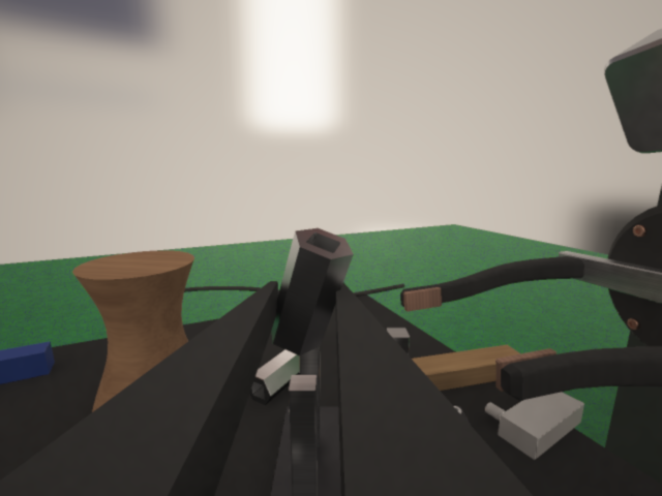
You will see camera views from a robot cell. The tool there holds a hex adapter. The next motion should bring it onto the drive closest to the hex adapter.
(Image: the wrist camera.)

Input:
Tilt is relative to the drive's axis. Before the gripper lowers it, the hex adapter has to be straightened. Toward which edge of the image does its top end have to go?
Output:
Left
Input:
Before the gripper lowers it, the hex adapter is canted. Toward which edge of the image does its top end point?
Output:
Right
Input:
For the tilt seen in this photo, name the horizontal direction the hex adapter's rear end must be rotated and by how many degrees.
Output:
Left, 14°
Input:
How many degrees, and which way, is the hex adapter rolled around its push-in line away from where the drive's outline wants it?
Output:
15° clockwise.
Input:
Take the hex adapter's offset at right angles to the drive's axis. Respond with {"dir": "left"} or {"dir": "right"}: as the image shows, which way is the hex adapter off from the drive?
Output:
{"dir": "left"}
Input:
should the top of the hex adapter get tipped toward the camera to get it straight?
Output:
no
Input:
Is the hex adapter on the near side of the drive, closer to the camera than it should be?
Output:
No
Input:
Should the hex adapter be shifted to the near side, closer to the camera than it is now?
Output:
Yes
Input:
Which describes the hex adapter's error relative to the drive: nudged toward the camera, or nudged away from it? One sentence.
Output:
It's nudged away from the camera.
